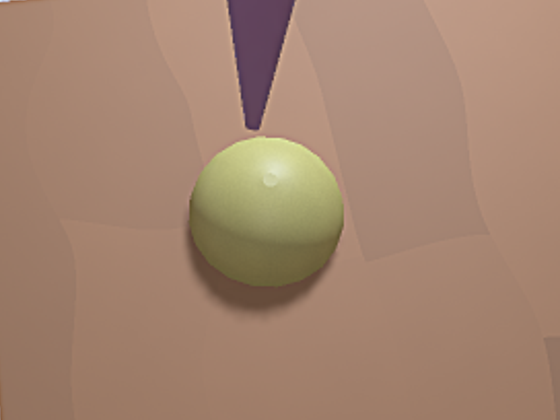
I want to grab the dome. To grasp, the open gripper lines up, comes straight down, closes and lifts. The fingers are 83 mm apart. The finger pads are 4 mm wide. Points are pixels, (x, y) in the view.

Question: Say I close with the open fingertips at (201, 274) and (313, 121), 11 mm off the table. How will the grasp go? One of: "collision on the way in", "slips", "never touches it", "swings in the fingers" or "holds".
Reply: holds
